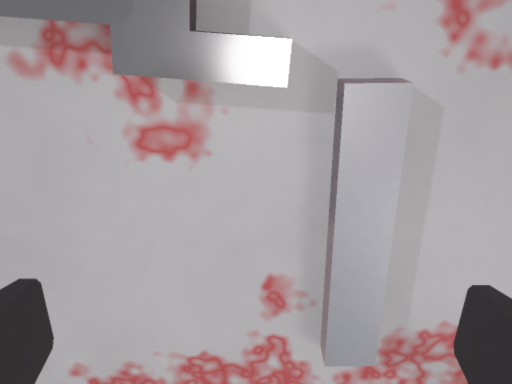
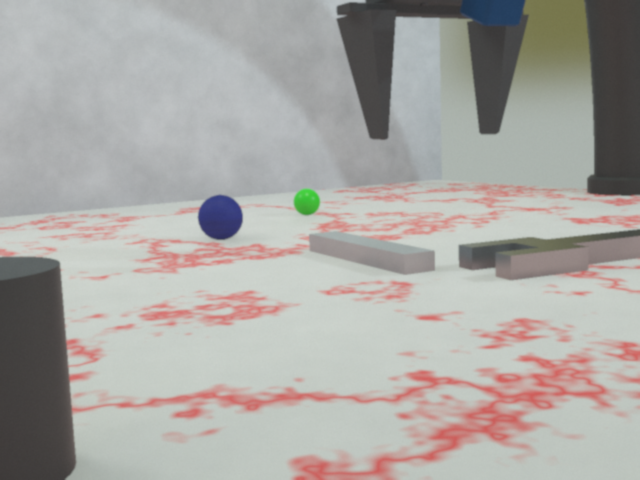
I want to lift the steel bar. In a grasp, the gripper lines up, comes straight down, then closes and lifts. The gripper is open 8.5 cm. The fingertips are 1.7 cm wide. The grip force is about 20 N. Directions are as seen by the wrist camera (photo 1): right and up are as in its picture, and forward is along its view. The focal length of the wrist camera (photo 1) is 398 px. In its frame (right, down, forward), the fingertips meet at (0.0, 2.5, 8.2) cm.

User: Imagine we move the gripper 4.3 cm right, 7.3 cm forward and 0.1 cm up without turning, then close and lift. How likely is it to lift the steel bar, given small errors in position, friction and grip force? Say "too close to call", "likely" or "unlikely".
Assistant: too close to call

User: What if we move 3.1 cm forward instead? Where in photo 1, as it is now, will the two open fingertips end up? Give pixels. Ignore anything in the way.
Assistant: (104, 278) and (404, 282)

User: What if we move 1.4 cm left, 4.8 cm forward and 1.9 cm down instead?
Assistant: (82, 323) and (342, 327)
